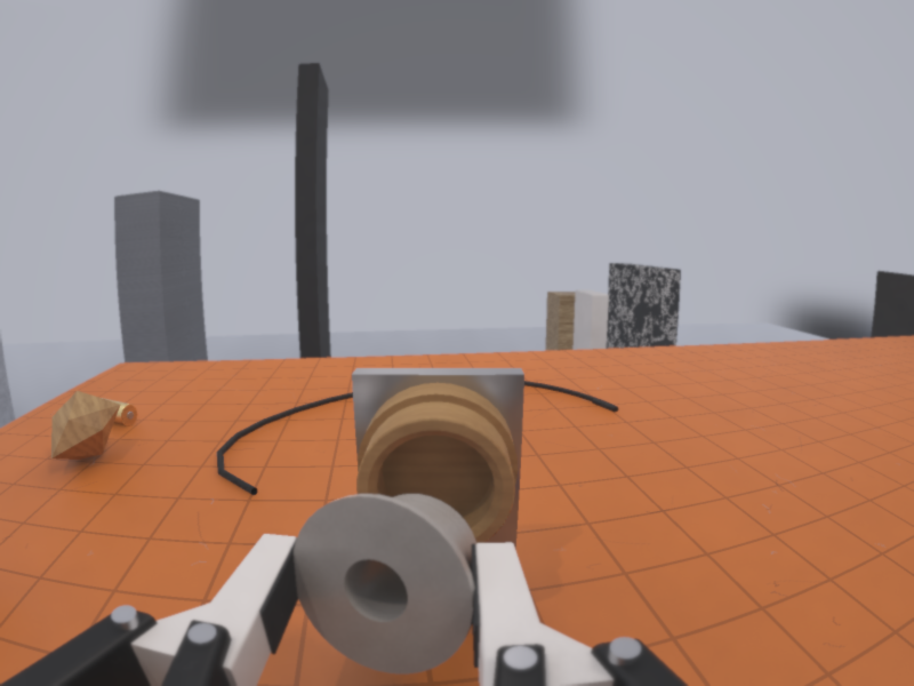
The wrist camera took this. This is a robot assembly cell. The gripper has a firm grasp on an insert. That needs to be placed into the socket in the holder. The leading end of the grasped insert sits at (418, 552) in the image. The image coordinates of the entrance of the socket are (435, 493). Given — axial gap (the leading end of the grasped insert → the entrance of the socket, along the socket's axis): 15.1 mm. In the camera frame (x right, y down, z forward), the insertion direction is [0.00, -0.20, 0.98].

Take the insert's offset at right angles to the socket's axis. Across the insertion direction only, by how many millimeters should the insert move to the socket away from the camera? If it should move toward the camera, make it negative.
-7.4 mm

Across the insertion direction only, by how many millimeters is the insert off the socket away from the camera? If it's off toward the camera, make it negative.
+7.4 mm

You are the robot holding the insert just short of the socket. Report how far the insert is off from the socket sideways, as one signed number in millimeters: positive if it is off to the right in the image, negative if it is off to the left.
-2.4 mm

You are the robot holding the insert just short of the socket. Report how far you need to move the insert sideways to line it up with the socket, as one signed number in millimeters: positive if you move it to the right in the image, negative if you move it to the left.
+2.4 mm

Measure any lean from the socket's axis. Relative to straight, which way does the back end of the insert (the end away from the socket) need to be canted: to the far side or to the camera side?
Far side

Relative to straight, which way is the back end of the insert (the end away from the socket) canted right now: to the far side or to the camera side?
Camera side

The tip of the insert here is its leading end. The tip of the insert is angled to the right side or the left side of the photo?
It is angled to the right side.
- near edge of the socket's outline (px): (441, 438)
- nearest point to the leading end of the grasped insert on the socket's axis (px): (432, 526)
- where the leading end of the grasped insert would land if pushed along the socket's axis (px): (422, 517)
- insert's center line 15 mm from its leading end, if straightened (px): (413, 595)
